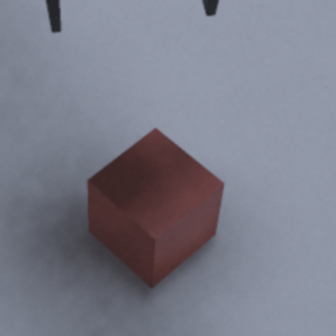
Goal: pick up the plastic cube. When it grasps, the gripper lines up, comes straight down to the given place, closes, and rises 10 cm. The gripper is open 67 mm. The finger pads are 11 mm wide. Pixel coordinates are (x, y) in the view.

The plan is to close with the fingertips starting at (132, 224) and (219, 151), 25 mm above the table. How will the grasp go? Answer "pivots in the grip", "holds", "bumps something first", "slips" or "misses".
bumps something first
